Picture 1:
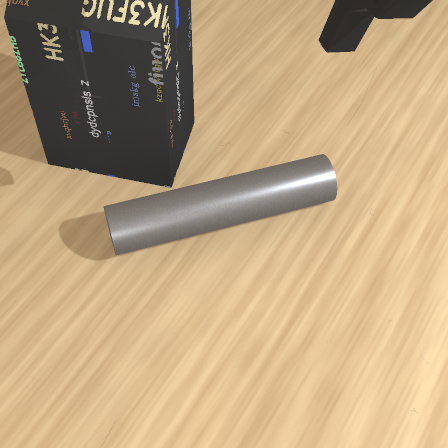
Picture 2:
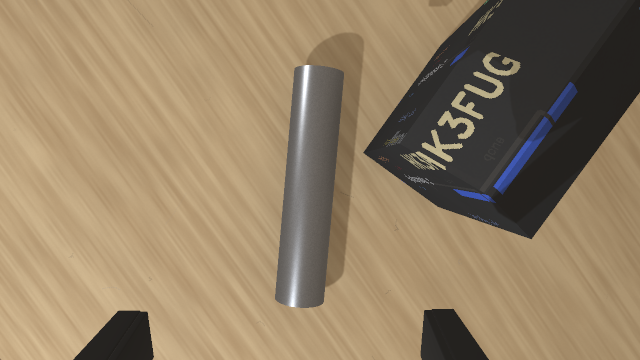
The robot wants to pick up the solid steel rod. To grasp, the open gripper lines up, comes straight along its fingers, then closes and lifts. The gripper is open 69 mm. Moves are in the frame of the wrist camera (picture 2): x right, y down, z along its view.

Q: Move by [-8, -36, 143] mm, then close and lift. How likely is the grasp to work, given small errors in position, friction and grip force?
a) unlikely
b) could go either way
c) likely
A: c

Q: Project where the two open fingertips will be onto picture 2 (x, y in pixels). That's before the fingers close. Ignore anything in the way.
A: [234, 185] and [349, 185]

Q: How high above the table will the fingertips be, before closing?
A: 10 mm

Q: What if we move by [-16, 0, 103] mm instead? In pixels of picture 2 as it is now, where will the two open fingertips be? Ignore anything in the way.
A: [203, 258] and [340, 257]

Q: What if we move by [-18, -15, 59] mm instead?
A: [166, 239] and [340, 239]

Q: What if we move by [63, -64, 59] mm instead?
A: [370, 117] and [543, 117]

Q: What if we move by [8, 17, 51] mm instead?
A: [227, 329] and [409, 328]

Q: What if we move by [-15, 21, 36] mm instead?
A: [150, 355] and [352, 353]

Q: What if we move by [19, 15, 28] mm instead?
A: [245, 347] and [459, 346]

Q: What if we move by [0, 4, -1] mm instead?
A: [149, 350] and [422, 349]

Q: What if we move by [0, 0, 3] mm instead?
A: [156, 329] and [419, 328]
